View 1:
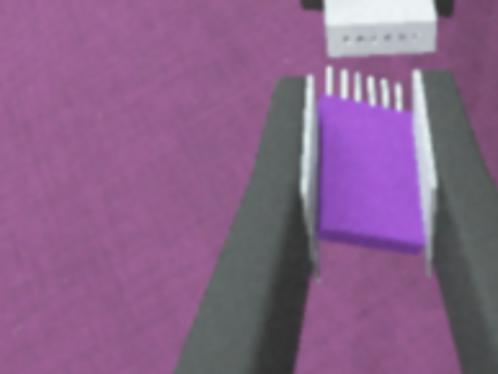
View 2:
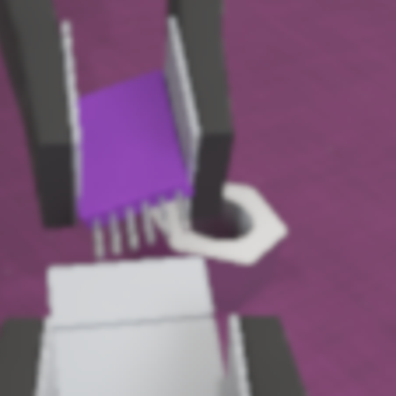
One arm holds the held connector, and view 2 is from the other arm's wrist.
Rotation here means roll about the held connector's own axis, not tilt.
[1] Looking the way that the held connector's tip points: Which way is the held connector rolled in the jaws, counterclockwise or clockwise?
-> Clockwise
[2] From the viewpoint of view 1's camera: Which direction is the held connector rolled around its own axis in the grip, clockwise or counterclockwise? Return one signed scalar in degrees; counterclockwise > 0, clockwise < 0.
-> -22
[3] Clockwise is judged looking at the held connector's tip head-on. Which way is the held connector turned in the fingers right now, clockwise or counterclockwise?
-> Counterclockwise
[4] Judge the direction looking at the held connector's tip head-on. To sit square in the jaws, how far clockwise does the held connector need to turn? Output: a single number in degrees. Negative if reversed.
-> 22
